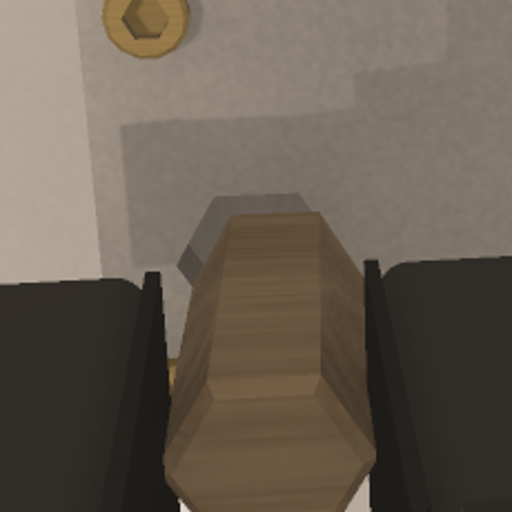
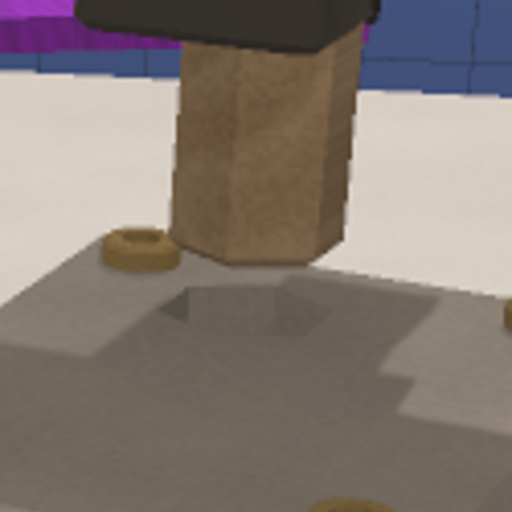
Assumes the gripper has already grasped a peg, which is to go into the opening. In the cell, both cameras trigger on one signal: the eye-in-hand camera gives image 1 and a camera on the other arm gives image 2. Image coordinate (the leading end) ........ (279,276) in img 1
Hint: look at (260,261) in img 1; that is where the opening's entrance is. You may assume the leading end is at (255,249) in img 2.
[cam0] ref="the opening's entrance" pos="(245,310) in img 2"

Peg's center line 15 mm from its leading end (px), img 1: (274,359)
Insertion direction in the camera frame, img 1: [-0.18, -0.35, 0.92]
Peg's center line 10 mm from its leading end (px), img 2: (265,127)
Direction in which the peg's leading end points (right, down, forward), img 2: [-0.01, 0.94, 0.33]
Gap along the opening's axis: 5.8 mm
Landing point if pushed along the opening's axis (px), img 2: (250,317)
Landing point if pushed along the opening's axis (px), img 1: (278,250)
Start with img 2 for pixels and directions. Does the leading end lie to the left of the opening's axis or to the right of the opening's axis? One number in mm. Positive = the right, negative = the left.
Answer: 0.4
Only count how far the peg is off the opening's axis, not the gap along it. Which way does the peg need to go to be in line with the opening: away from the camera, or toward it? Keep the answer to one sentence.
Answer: It needs to go away from the camera.
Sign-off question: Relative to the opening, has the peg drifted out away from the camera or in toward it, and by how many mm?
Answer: In toward the camera, 1.8 mm
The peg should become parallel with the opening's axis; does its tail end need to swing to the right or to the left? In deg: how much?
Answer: 1° left
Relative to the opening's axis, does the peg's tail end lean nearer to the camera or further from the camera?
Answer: Further
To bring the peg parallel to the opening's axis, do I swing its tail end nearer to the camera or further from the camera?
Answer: Nearer
